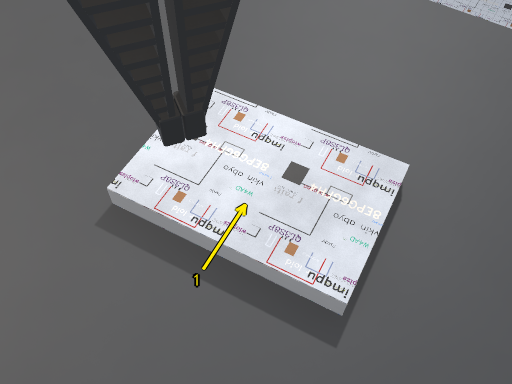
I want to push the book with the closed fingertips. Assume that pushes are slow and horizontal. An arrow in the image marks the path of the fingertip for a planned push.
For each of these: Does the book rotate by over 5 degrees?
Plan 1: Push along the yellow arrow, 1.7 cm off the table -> No
